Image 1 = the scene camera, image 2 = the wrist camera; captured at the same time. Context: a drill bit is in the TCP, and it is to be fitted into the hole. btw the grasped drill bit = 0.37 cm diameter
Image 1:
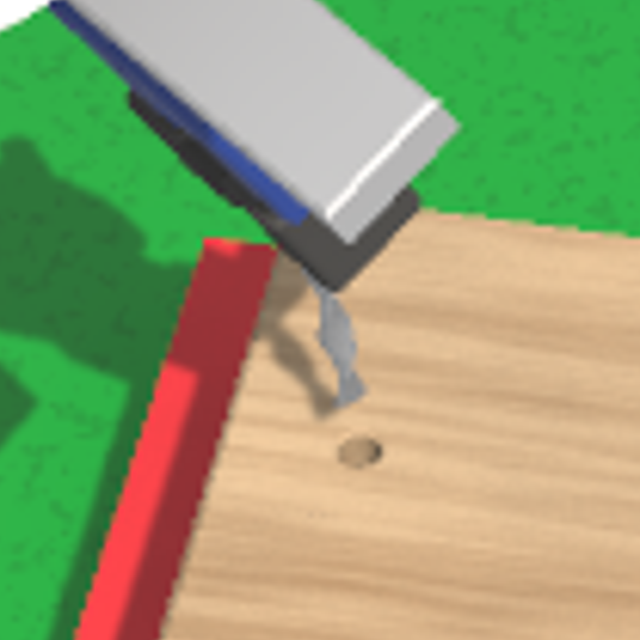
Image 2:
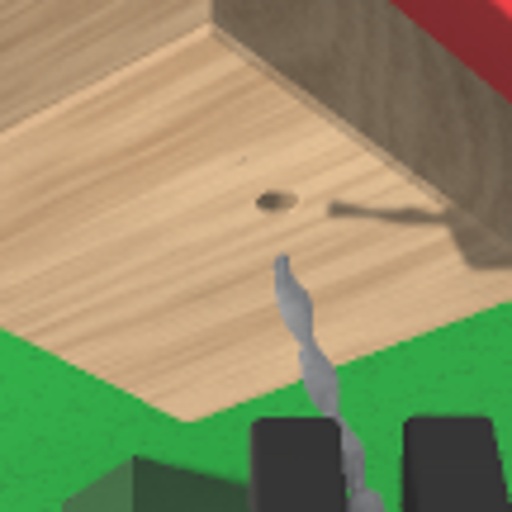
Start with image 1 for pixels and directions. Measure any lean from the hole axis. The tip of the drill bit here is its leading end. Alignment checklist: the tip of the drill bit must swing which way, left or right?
left

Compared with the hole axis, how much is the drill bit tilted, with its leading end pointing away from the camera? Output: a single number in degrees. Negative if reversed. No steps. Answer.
-10
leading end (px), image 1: [351, 398]
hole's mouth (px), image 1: [359, 448]
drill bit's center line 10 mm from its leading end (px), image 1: [332, 321]
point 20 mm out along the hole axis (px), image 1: [359, 313]
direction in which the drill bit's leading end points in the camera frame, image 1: [0.12, 0.87, 0.49]
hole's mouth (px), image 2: [279, 204]
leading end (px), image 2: [280, 263]
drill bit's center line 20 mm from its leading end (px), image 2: [334, 419]
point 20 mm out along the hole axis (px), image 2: [283, 363]
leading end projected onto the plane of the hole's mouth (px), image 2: [279, 198]
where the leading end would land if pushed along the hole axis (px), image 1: [351, 454]
